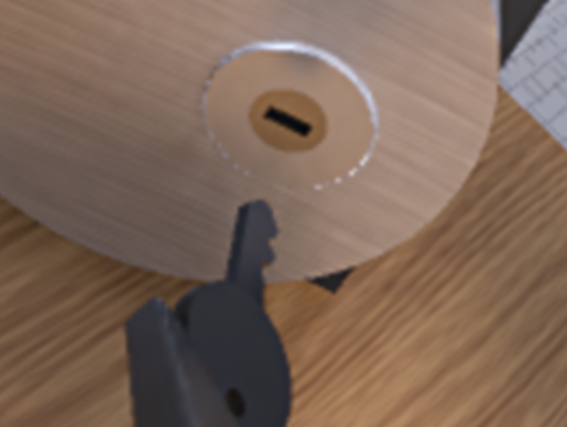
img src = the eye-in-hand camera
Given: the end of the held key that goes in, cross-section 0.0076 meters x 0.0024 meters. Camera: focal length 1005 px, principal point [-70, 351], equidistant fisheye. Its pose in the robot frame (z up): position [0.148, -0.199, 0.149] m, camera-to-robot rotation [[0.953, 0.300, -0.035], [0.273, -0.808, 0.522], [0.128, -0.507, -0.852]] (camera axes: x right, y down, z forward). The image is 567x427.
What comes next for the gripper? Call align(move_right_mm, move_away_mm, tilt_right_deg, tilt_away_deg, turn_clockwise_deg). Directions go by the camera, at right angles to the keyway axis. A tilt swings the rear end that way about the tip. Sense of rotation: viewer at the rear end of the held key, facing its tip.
align(0.5, -2.5, -5, 2, -29)

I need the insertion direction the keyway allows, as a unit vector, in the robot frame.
[0.14, 0.99, 0.00]

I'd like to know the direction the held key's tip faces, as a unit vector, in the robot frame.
[0.06, 1.00, -0.04]

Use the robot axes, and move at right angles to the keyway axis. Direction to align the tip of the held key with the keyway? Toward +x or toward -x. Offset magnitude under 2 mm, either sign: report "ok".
ok

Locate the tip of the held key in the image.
[261, 206]

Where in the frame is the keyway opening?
[288, 121]

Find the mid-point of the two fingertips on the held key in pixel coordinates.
[212, 382]

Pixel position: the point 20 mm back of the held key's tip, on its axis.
[245, 301]

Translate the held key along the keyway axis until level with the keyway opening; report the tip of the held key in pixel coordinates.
[282, 131]
